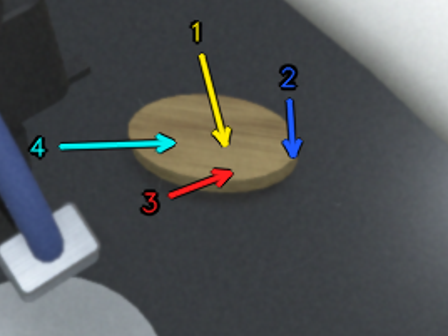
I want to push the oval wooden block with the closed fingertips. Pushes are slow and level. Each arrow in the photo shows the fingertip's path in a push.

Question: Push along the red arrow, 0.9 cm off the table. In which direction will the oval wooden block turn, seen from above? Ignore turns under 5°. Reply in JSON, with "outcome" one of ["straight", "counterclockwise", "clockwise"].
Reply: {"outcome": "counterclockwise"}
